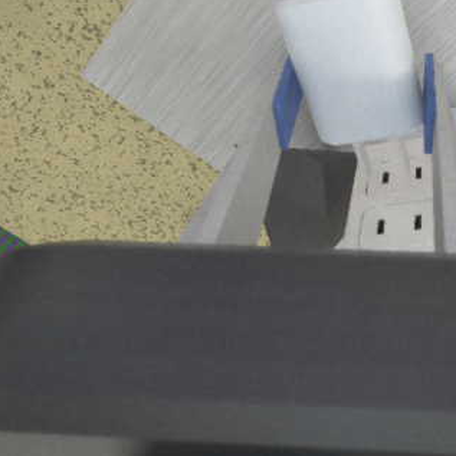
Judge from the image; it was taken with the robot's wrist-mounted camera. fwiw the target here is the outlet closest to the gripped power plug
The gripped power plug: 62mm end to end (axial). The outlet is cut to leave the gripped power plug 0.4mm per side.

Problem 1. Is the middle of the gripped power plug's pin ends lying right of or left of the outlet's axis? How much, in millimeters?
1 mm right
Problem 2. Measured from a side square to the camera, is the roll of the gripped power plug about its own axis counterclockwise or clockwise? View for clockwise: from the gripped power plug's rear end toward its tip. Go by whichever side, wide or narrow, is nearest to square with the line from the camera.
Clockwise
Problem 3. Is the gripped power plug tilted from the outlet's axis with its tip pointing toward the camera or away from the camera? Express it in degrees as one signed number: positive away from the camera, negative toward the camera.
-1
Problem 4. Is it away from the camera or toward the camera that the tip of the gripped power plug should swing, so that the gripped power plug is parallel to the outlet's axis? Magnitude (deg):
1 degree away
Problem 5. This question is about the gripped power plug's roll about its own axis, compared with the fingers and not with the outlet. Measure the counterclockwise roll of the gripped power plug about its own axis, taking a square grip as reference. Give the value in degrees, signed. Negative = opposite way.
-5
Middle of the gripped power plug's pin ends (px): (388, 174)
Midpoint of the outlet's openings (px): (399, 224)
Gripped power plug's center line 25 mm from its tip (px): (368, 106)
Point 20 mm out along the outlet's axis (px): (386, 177)
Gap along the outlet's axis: 20 mm
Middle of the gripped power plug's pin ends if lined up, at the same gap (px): (386, 178)
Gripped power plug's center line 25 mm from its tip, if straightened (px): (369, 106)
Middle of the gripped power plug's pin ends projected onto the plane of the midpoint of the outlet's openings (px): (400, 220)
